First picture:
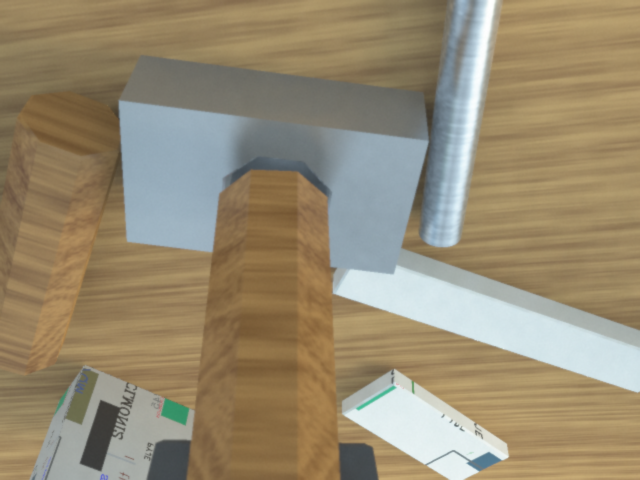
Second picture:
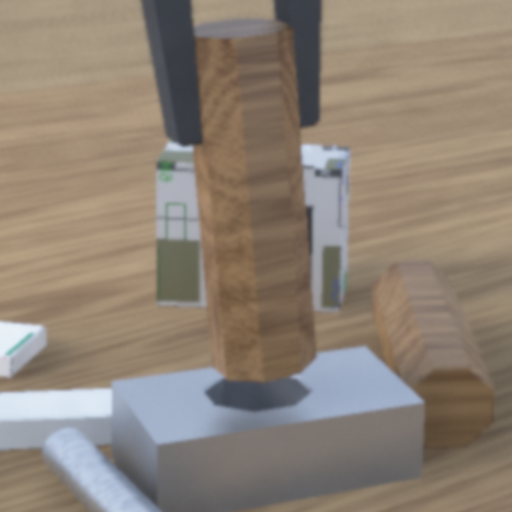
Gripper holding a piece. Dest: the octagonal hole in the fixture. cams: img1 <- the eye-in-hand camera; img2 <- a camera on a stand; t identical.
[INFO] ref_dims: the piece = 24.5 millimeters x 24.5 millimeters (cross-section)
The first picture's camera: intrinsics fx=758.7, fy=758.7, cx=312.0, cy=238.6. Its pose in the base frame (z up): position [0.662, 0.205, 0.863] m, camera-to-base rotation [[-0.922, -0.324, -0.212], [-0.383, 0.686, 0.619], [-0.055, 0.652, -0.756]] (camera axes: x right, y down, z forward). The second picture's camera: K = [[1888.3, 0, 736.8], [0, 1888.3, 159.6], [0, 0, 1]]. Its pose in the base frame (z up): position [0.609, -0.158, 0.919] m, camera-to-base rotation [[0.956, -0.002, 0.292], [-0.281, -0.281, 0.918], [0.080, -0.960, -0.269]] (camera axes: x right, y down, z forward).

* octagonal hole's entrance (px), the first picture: (275, 202)
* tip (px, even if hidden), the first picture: (273, 210)
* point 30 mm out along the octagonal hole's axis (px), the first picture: (262, 288)
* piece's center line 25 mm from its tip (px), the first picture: (270, 290)
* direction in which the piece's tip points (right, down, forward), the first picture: [-0.01, -0.69, 0.72]
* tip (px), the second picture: (265, 364)
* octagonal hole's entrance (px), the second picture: (257, 390)
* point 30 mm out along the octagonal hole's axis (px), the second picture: (259, 282)
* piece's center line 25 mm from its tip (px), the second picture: (257, 273)
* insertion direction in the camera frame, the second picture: [-0.08, 0.96, 0.27]
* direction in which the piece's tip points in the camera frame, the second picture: [0.01, 0.96, 0.27]
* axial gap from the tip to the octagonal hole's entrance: 9 mm
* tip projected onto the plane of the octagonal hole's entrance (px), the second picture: (264, 396)
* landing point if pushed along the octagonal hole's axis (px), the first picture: (276, 186)
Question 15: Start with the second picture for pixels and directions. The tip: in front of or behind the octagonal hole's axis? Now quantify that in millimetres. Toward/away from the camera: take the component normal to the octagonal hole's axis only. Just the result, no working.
in front, 5 mm
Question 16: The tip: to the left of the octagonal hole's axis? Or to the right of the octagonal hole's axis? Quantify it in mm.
right, 2 mm
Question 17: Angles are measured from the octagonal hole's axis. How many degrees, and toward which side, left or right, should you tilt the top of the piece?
5 degrees, right
